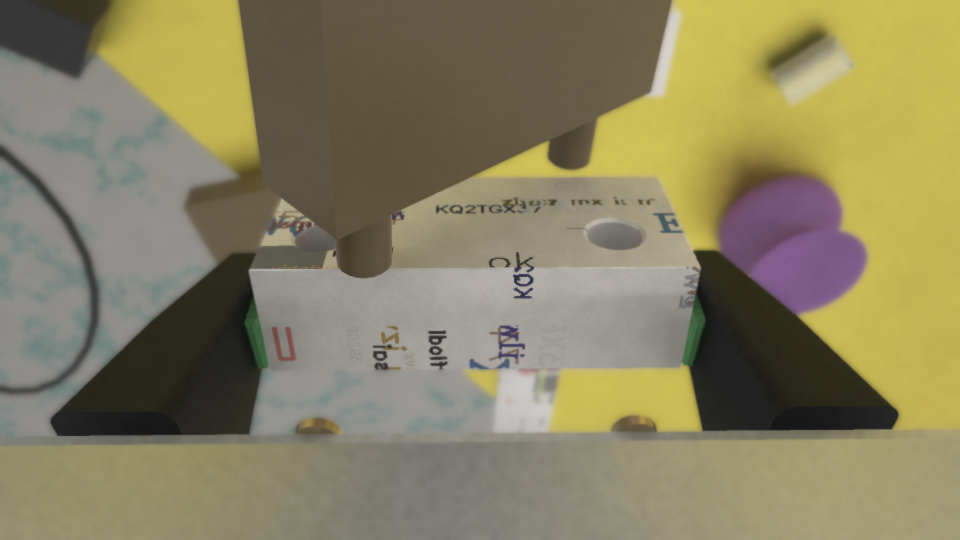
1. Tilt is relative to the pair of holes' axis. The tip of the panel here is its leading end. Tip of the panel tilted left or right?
Left

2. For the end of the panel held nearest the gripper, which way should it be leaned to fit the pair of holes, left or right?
left

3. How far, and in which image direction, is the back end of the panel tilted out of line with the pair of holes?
4.0° to the right

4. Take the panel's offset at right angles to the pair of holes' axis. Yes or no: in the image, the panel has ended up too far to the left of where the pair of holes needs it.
No

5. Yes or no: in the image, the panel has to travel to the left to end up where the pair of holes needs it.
Yes

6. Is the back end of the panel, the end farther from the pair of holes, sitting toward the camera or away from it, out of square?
Toward the camera

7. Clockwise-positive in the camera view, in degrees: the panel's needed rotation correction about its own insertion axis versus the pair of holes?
44.8°

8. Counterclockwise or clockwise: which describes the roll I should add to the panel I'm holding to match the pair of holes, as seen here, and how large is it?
Clockwise, 44.8°.

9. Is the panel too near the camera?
No

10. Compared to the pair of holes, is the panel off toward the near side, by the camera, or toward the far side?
Toward the far side, 5 mm.

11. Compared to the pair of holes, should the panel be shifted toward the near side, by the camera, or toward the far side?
Toward the near side, 5 mm.
